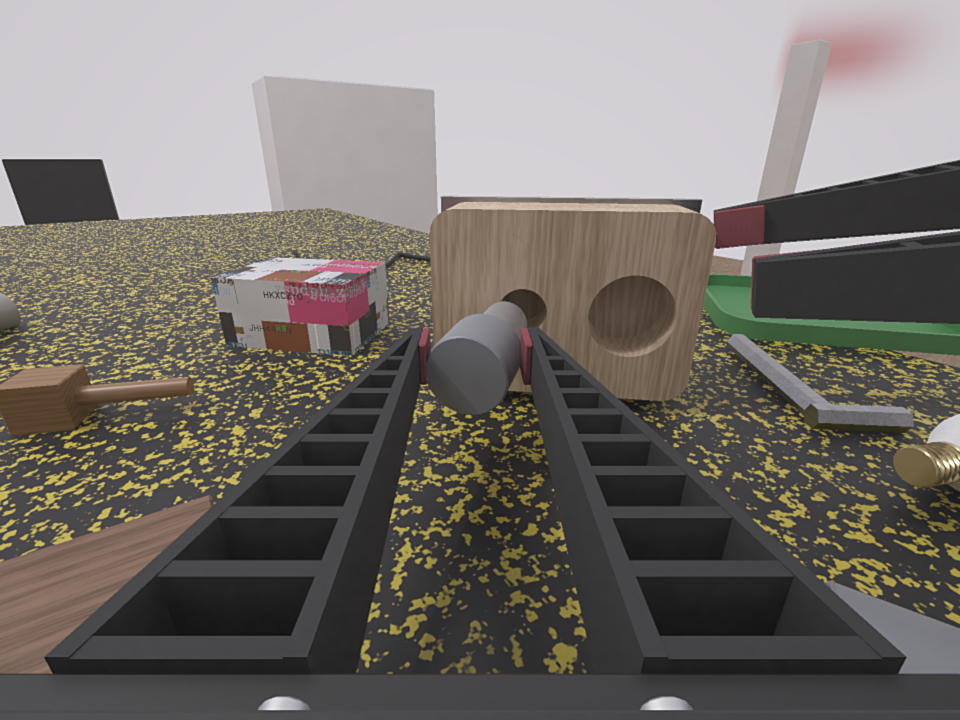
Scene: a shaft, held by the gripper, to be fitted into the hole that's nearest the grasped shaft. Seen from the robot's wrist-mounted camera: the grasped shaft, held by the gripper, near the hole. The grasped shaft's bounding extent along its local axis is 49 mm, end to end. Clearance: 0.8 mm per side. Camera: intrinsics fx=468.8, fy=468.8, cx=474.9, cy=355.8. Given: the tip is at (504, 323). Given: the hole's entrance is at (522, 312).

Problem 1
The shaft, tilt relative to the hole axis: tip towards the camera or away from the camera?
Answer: towards
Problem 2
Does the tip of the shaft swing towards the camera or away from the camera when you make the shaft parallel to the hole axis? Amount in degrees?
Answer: 3° away
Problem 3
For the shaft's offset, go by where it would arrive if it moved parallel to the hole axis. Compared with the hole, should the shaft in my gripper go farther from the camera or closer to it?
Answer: It should go closer to the camera.
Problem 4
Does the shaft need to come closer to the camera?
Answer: Yes.
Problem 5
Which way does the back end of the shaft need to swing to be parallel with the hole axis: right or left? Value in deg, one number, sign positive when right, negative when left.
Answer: 8
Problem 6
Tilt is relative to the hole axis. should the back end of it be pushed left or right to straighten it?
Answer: right
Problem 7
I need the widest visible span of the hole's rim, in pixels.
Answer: 49
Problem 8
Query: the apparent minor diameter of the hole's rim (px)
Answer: 46
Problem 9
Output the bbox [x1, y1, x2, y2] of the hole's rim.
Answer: [498, 289, 546, 335]
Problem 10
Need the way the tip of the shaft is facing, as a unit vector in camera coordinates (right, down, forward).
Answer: [0.29, -0.39, 0.87]
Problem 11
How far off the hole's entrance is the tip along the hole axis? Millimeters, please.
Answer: 4 mm
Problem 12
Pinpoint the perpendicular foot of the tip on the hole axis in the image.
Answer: (521, 315)
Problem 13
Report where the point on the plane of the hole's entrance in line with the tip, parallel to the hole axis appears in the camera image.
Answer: (505, 319)
